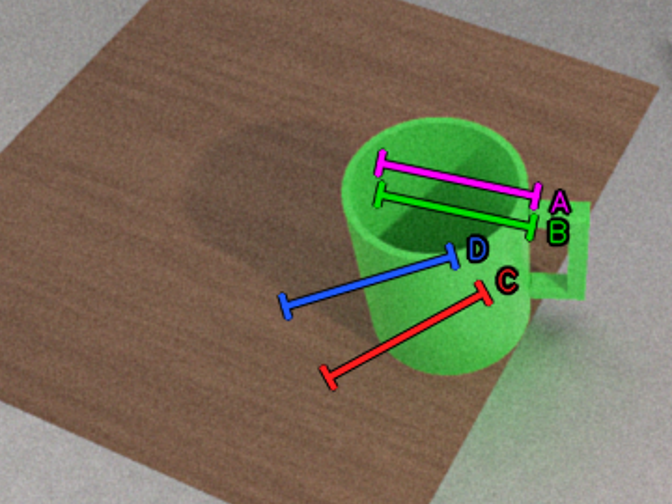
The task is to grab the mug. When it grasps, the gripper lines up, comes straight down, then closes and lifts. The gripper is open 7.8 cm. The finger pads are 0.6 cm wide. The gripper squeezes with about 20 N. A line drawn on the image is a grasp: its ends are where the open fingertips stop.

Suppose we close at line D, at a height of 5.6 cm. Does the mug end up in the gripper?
Yes.
